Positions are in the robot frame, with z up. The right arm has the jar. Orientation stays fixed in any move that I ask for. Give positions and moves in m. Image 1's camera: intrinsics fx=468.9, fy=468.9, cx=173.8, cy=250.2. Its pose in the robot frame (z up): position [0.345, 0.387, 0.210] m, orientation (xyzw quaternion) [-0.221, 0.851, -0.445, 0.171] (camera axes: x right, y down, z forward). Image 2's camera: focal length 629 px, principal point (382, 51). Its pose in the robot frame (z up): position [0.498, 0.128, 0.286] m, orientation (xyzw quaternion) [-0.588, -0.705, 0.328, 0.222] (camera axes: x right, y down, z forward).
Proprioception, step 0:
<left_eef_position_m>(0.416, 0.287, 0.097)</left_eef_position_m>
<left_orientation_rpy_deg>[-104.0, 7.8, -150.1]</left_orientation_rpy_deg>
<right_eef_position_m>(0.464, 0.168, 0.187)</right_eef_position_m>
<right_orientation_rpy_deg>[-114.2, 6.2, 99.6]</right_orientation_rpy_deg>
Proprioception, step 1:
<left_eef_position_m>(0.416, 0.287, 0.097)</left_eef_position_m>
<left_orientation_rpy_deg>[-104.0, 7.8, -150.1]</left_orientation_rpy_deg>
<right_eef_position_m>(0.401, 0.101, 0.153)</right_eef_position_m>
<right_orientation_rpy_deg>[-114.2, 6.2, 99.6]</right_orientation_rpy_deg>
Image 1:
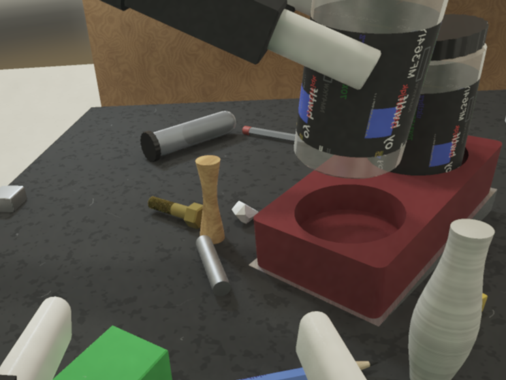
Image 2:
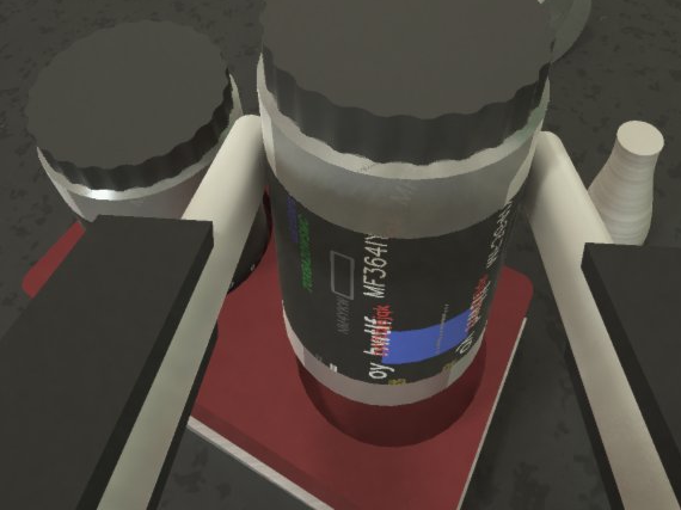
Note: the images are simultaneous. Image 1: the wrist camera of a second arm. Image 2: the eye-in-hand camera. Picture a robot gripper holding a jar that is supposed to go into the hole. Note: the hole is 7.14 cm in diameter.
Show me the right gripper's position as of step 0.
(0.464, 0.168, 0.187)
